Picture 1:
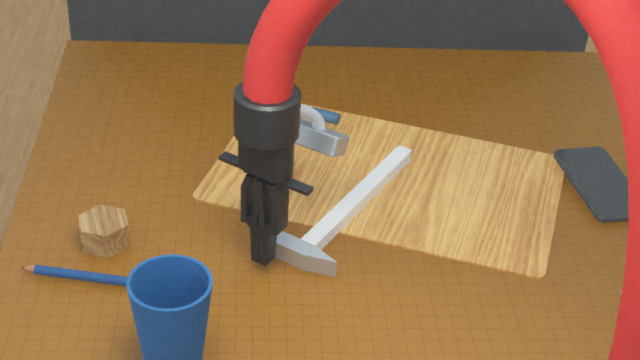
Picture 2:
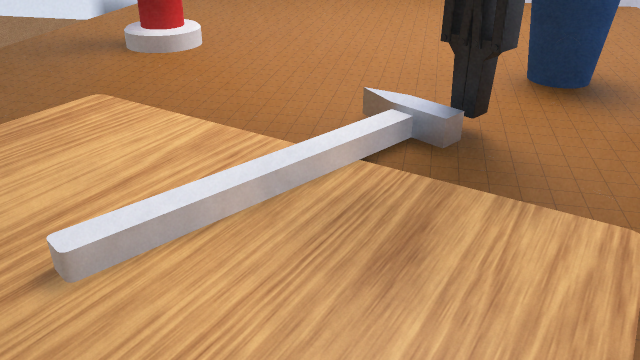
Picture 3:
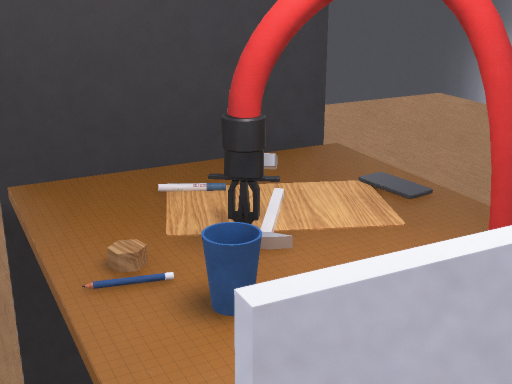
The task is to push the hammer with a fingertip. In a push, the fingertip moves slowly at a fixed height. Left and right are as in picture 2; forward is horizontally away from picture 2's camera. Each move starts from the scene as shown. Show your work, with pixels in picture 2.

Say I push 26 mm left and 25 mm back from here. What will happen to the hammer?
Center of mass: (395, 124)
Path: (468, 112) to (440, 124)
Looking along the push, its line passes 25 mm left of the center of mass.
Pushing on the left turns it clockwise.
Answer: It slides, and turns clockwise by about 10° (seen from above).

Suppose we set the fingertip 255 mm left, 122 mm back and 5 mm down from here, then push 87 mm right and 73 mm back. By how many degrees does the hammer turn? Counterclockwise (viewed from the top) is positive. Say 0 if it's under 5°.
Center of mass: (395, 124)
Path: (58, 197) to (188, 282)
Looking along the push, its line passes 206 mm right of the center of mass.
Pushing on the right turns it counterclockwise.
Answer: 20

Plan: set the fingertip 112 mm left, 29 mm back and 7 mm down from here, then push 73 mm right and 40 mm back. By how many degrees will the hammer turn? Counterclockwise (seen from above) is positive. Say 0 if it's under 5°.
Center of mass: (395, 124)
Path: (319, 135) to (434, 159)
Looking along the push, its line passes 35 mm right of the center of mass.
Pushing on the right turns it counterclockwise.
Answer: 64

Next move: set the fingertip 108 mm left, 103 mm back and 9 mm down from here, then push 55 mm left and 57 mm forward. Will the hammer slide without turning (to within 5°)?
Center of mass: (395, 124)
Path: (325, 187) to (244, 146)
Looking along the push, its line passes 94 mm left of the center of mass.
Pushing on the left turns it clockwise.
Answer: No.

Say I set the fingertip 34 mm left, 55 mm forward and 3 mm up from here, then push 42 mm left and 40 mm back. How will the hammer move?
Center of mass: (395, 124)
Path: (411, 85) to (365, 101)
Looking along the push, its line passes 38 mm right of the center of mass.
Pushing on the right turns it counterclockwise.
Answer: It slides, and turns counterclockwise by about 25° (seen from above).
